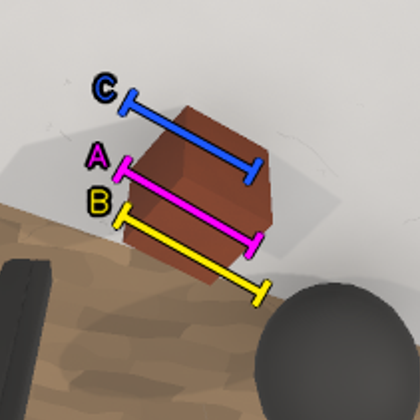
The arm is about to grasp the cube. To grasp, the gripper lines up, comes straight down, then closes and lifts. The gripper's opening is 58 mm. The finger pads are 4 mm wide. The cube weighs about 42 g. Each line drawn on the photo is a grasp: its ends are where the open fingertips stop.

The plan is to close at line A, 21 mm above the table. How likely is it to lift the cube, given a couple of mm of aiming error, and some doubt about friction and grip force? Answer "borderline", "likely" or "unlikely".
likely
